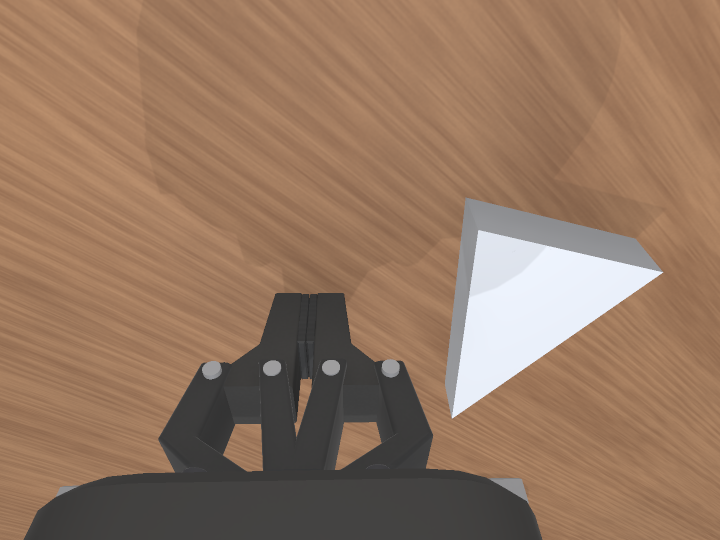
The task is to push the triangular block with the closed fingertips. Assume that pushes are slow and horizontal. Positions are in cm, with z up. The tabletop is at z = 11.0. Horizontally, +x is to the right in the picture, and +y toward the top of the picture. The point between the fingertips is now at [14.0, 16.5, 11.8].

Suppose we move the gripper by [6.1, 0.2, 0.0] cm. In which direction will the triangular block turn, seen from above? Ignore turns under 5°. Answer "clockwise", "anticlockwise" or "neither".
neither
